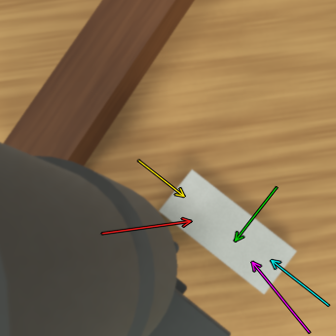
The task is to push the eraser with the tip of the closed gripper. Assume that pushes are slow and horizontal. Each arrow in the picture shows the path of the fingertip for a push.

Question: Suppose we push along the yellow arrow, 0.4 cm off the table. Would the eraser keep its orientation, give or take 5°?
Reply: Yes.
